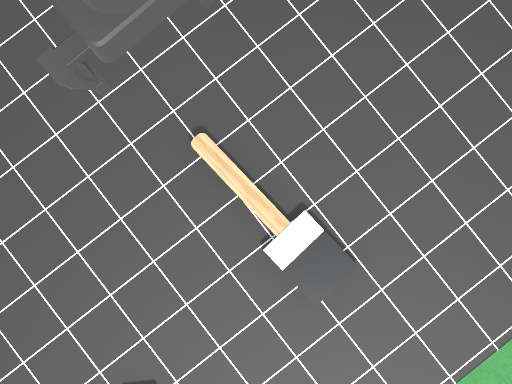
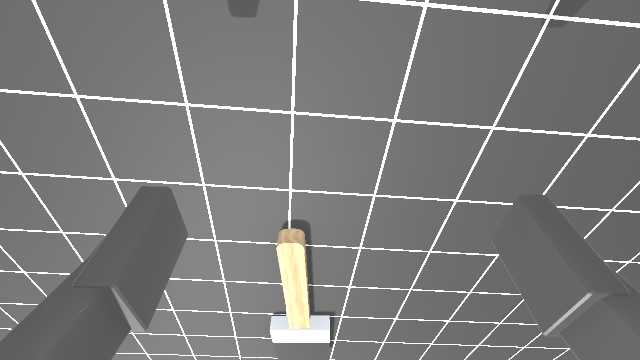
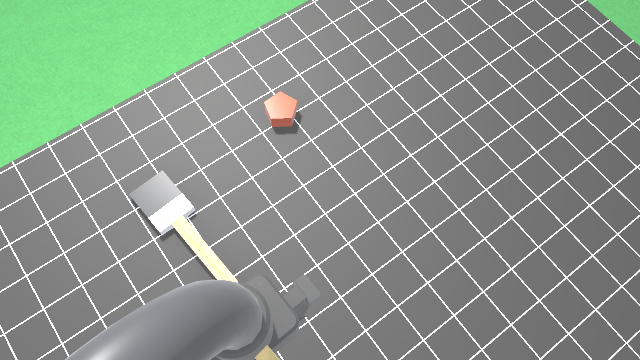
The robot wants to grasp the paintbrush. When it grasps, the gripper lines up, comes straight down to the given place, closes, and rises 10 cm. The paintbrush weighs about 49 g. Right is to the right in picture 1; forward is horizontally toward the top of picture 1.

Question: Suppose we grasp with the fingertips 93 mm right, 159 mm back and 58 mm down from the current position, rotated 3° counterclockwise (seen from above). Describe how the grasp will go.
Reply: It's held firmly, and lifts cleanly.
